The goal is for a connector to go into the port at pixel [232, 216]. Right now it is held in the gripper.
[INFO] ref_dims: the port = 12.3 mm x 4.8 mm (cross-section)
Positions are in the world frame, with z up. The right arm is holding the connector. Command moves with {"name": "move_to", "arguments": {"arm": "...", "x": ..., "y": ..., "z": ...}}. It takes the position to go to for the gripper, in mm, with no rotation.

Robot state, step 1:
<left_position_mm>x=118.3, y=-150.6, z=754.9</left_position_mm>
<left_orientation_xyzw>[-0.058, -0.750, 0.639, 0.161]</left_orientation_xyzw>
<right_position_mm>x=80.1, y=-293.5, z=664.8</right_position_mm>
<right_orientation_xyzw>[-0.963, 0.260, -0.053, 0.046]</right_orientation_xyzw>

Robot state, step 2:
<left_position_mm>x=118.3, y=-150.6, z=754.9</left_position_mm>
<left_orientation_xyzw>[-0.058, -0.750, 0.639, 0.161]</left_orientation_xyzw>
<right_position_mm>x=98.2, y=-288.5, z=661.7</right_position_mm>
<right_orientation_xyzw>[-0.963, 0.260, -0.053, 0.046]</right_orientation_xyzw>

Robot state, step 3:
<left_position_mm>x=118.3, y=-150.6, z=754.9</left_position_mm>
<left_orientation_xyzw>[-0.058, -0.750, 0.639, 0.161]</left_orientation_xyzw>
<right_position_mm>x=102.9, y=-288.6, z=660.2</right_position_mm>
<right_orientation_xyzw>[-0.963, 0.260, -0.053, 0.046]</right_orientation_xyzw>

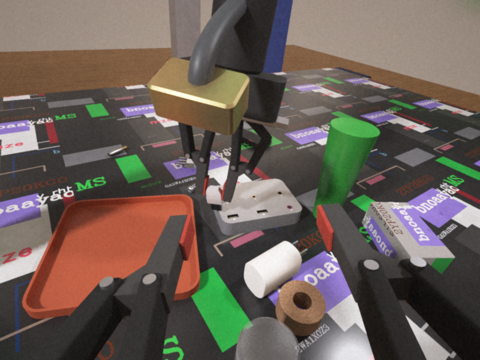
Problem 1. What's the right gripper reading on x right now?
102.9
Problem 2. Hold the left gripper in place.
{"name": "move_to", "arguments": {"arm": "left", "x": 118.3, "y": -150.6, "z": 754.9}}
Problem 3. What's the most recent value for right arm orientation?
[-0.963, 0.260, -0.053, 0.046]
